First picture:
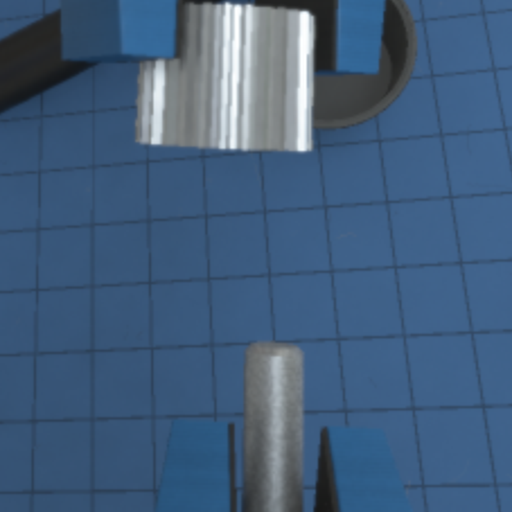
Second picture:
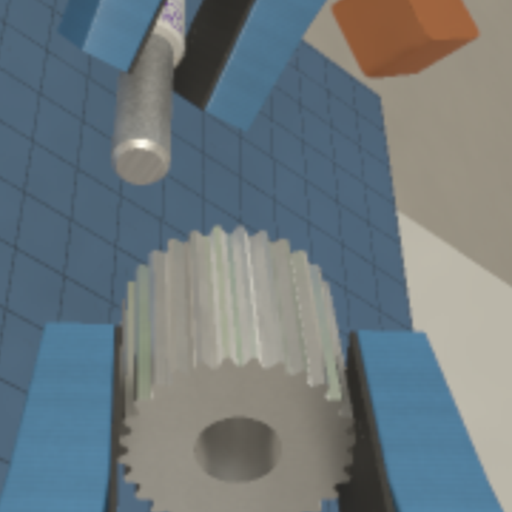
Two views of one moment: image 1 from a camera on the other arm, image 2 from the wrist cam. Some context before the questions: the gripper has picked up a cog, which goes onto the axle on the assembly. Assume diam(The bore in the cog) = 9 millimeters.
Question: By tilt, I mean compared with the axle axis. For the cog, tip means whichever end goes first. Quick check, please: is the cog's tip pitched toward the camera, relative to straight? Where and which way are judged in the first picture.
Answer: No
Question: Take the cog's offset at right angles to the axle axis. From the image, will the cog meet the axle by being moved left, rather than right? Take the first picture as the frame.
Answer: No
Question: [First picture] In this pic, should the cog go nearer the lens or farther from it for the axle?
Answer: Farther
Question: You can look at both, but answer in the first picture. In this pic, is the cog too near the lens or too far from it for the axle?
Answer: Too near
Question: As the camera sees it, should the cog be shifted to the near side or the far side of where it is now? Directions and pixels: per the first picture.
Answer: the far side
